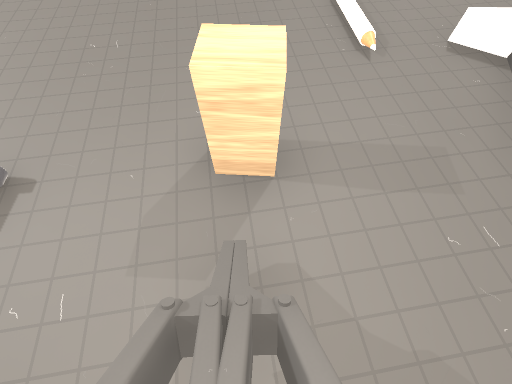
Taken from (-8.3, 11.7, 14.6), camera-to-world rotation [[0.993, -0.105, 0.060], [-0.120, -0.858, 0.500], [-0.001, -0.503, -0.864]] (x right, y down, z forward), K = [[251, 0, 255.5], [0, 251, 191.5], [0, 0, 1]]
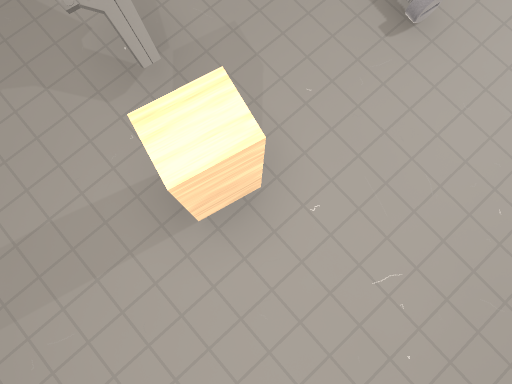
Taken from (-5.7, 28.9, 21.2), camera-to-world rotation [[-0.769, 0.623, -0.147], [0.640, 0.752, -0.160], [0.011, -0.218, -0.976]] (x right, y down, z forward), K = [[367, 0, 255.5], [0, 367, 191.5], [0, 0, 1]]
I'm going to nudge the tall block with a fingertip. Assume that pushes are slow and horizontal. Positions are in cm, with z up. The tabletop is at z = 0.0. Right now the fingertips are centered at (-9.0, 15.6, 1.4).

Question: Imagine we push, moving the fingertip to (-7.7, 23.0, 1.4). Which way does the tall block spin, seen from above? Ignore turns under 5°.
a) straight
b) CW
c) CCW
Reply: a
